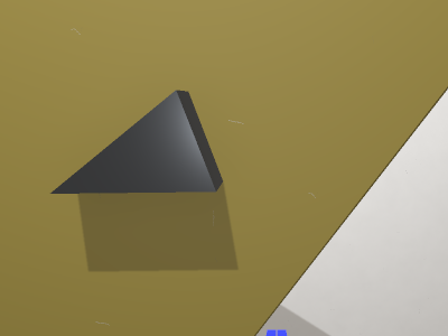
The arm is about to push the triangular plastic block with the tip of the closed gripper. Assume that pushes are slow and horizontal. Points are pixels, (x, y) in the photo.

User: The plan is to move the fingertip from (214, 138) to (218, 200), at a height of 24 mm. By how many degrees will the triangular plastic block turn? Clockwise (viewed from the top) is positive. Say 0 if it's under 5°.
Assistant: 7
